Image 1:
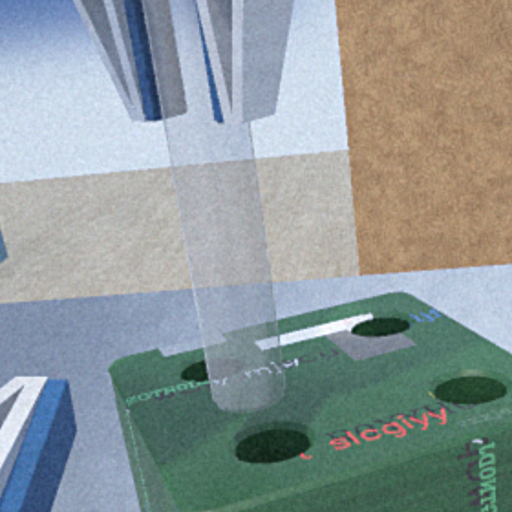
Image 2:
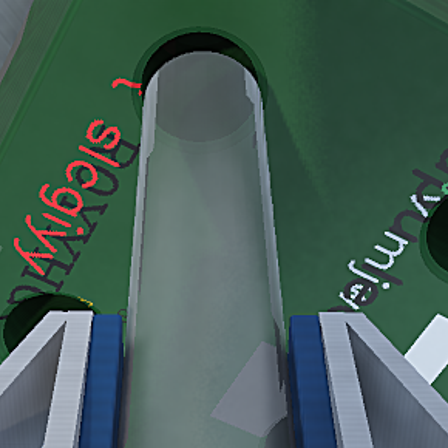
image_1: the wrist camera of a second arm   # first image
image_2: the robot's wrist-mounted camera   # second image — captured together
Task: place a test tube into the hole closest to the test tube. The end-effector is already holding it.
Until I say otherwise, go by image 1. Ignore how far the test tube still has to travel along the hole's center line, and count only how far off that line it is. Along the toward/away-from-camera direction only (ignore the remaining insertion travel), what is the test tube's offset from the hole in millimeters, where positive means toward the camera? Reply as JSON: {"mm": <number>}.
{"mm": 1.9}
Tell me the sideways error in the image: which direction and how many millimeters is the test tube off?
Left, 2.4 mm
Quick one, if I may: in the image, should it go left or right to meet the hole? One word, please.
right
